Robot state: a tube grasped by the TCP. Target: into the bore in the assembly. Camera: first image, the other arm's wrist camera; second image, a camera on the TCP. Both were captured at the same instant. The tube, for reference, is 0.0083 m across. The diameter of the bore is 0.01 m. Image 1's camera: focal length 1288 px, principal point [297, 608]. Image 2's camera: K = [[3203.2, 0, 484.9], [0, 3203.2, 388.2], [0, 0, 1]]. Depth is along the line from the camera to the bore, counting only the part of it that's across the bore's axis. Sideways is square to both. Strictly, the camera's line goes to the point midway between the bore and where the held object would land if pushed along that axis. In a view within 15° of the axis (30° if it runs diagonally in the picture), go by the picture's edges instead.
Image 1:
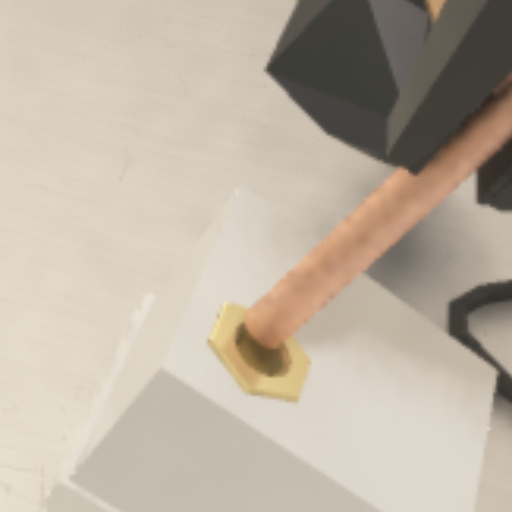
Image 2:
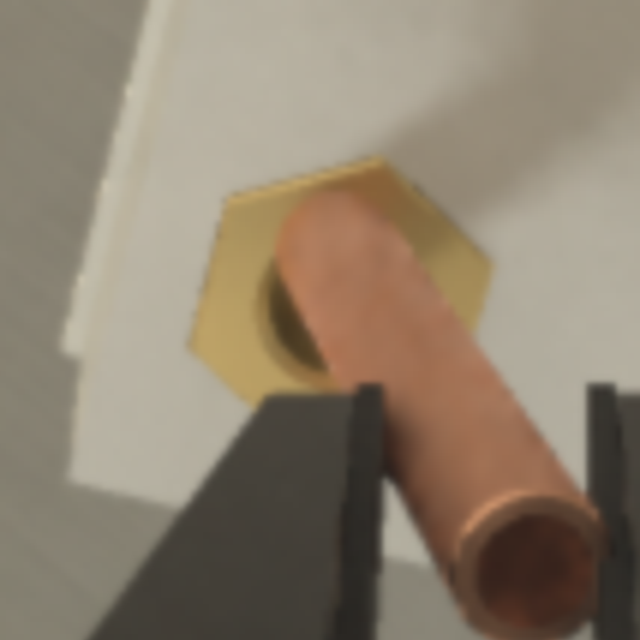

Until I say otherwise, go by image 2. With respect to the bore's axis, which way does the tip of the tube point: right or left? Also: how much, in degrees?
Left, 6°

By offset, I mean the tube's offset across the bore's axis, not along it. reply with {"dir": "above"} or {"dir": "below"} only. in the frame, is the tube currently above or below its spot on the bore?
{"dir": "above"}

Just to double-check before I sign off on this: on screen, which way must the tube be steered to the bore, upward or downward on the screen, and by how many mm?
Downward, 4.3 mm

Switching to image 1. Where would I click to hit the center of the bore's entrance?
[263, 349]

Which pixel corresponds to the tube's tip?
[263, 328]

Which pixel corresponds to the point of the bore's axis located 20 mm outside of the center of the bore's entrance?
[327, 278]

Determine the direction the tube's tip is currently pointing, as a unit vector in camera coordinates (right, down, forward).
[-0.63, 0.42, 0.65]

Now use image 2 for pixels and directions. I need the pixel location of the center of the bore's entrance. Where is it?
[341, 309]

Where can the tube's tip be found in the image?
[336, 250]

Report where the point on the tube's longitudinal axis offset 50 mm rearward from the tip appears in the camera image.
[473, 473]

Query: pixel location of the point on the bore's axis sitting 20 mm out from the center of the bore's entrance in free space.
[356, 393]

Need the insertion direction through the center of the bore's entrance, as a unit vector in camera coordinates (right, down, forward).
[-0.09, -0.29, 0.95]

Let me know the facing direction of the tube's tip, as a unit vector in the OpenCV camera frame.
[-0.19, -0.28, 0.94]

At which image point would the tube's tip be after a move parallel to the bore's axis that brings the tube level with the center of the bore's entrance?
[336, 248]

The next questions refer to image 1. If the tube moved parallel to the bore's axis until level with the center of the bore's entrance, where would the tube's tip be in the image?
[261, 330]

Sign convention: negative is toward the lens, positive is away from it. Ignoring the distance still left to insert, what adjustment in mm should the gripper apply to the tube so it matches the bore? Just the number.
-3.6

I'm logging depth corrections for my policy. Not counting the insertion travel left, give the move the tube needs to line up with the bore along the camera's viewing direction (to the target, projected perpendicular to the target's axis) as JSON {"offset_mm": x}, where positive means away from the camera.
{"offset_mm": -3.6}

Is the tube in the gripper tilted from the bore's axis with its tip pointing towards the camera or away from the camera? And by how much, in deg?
Towards, 3°

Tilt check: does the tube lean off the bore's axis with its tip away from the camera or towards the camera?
Towards
